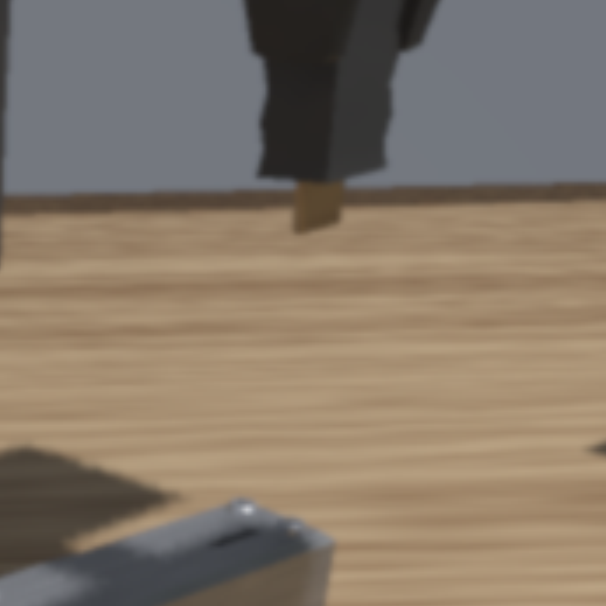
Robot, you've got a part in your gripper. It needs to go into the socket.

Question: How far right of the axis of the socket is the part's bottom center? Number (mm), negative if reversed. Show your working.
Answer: Bottom at (316, 228), socket at (234, 537)
Gap along the axis ≈ 50.9 mm
Pushed straight in, it lands at (272, 543)
Its miss has a component of 38.1 px right
Scale that way ≈ 6.18 px/mm
Offset = 38.1 / 6.18 = 6.2 mm
Answer: 6.2

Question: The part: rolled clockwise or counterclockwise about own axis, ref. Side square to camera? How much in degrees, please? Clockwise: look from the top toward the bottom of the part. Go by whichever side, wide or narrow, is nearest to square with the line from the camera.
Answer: clockwise, 33°

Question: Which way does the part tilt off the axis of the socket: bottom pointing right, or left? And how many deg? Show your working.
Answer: Bottom at (316, 228)
20 mm back along its center line: (329, 82)
If it were straight, that would be at (336, 82)
The difference has a component of 7.5 px left
At about 7.4 px/mm, that's 7.5 / 7.4 = 1.0 mm
Its top leans asin(1.0 / 20) = 3° that way, so its bottom points right
Answer: right, 3°
